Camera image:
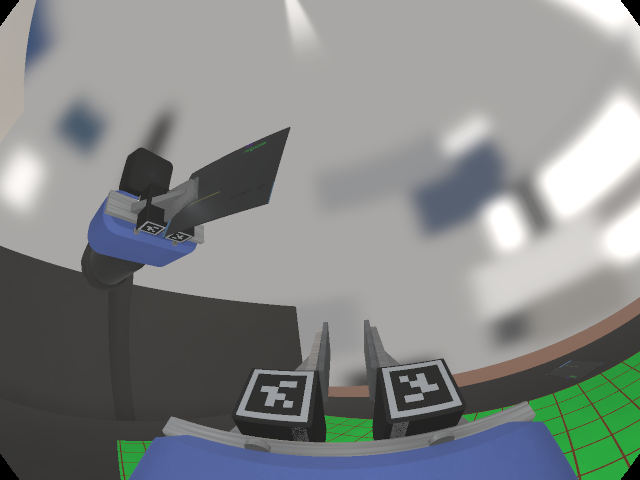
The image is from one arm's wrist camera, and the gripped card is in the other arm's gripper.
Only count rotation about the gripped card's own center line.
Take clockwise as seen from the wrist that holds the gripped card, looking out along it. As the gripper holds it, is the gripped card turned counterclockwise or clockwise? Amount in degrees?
16 degrees counterclockwise
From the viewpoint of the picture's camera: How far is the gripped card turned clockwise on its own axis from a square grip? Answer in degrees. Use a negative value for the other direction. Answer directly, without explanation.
16
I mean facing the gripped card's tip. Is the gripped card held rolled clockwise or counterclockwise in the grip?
clockwise
